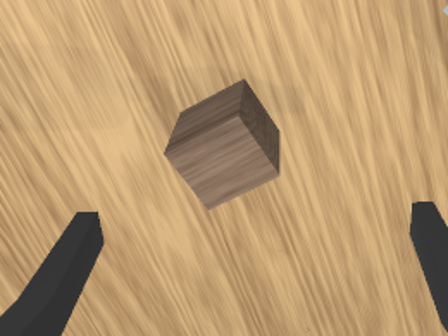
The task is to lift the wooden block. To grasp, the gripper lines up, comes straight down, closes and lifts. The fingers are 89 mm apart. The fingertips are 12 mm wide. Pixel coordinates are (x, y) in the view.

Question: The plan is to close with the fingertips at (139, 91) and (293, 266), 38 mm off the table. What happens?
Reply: The fingers miss it, and close on air.
